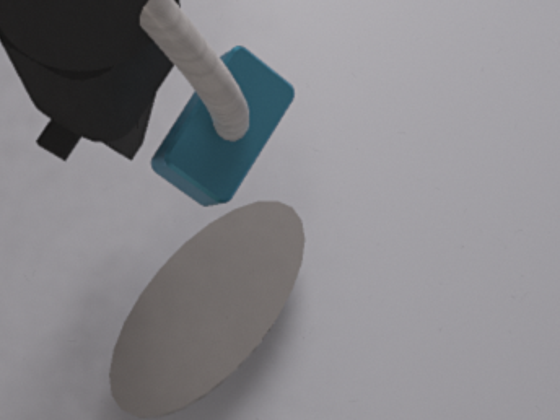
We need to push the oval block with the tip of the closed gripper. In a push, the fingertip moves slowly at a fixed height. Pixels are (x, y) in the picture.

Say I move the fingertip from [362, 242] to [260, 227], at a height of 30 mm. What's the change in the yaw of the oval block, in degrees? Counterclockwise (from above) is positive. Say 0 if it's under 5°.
17
